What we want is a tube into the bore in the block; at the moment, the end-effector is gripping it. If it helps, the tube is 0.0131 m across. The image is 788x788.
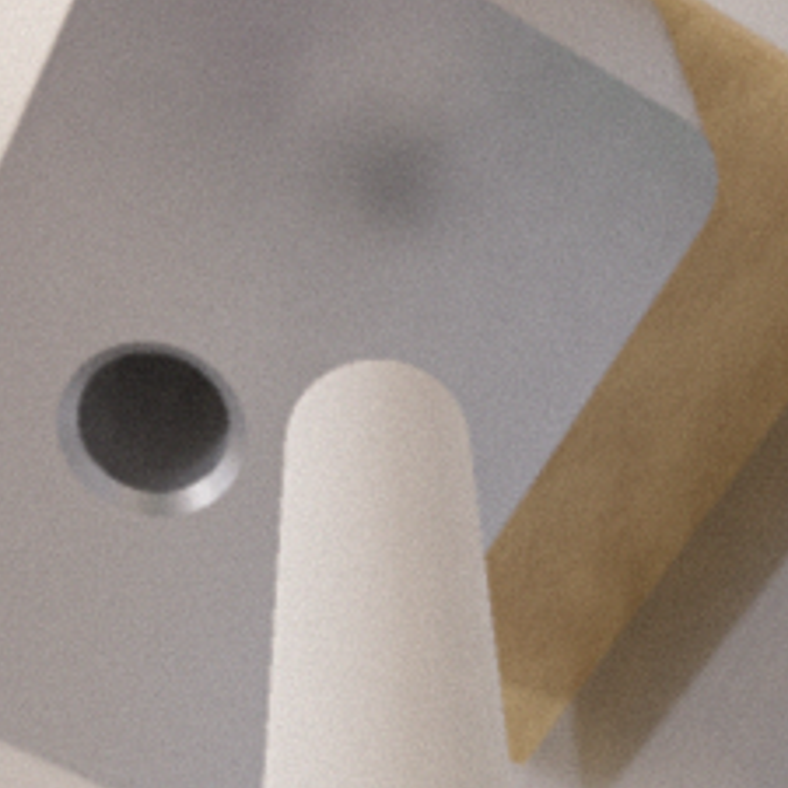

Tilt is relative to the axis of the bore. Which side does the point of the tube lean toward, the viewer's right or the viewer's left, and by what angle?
The viewer's left, 2°
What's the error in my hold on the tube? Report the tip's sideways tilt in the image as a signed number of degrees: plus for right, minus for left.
-2°
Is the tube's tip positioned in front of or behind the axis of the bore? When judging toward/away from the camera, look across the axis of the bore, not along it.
In front
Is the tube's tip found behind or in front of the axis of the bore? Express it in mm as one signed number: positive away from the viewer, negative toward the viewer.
-16.1
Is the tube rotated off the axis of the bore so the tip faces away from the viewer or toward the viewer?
Away
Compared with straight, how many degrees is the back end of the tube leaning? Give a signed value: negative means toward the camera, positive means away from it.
-2°
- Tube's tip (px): (377, 447)
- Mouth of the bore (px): (151, 431)
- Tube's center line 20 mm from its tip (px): (381, 577)
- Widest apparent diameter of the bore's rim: 158 px
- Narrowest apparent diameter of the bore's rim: 139 px
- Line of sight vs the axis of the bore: 26°
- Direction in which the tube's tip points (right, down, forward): [-0.03, -0.56, 0.83]
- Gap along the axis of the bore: 28.9 mm
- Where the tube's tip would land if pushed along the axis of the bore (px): (385, 296)
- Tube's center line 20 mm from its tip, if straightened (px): (370, 584)
